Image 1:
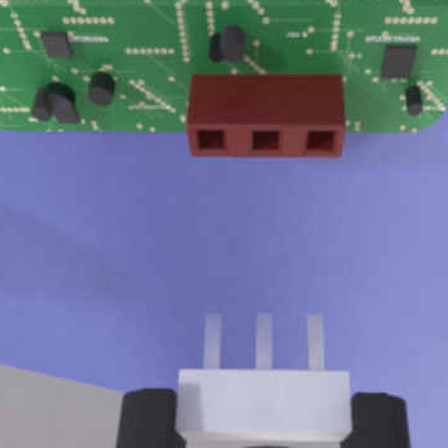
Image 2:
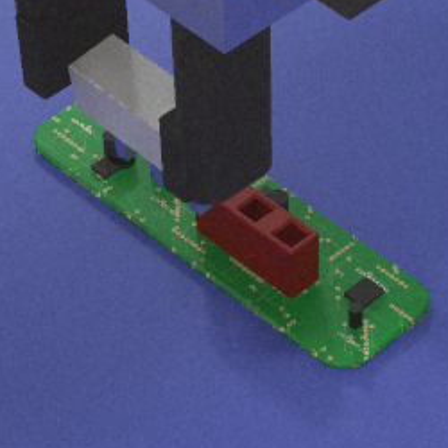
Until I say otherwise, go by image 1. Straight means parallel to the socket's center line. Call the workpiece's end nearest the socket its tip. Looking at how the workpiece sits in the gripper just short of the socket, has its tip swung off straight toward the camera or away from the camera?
Its tip has swung 6° toward the camera.
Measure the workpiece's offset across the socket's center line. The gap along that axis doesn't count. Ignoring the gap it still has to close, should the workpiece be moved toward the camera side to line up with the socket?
Yes
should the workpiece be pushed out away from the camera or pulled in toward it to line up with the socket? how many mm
pulled in toward the camera, 27.9 mm
